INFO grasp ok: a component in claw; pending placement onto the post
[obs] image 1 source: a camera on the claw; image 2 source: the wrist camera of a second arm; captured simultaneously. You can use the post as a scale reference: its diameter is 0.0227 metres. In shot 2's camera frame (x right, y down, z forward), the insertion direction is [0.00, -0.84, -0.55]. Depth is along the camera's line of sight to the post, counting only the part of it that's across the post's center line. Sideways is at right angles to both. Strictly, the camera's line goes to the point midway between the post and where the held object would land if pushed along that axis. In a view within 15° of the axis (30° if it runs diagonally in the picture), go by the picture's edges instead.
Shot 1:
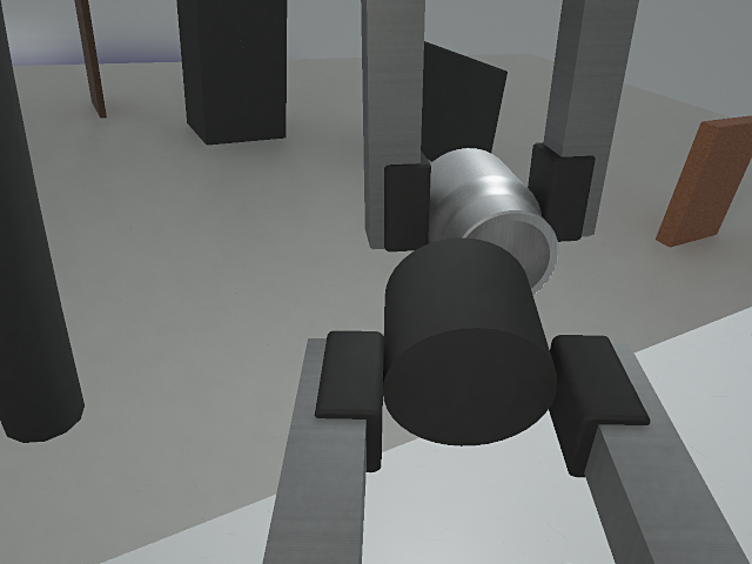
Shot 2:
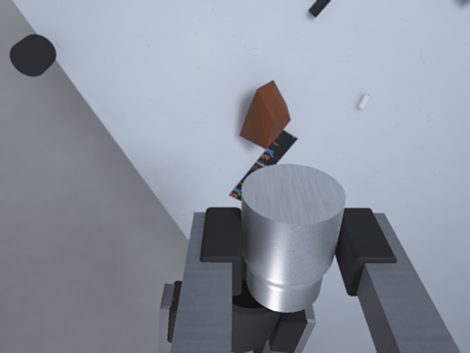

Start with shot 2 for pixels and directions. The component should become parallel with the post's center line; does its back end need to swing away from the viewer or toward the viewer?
Toward
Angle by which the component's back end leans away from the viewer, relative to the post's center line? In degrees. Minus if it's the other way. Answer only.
6
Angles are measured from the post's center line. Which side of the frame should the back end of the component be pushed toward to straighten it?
Right
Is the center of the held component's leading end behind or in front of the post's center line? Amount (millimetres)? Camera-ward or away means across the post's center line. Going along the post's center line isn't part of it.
Behind, 4.5 mm
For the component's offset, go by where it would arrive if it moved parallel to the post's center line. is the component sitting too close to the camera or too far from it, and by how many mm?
too far from the camera, 4.5 mm
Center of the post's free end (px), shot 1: (506, 262)
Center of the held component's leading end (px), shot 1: (456, 297)
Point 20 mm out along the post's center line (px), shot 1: (541, 315)
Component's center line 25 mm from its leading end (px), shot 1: (468, 389)
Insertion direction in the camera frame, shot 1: [-0.12, -0.50, 0.86]
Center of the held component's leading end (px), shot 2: (248, 273)
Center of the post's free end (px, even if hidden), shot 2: (283, 281)
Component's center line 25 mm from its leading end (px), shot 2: (236, 312)
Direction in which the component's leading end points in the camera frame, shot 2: [0.15, -0.75, -0.65]
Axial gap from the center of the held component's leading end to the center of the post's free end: 3.0 mm
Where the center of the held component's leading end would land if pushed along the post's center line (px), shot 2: (248, 267)
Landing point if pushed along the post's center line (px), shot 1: (452, 289)
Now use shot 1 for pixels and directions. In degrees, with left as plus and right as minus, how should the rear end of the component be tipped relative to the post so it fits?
-11°
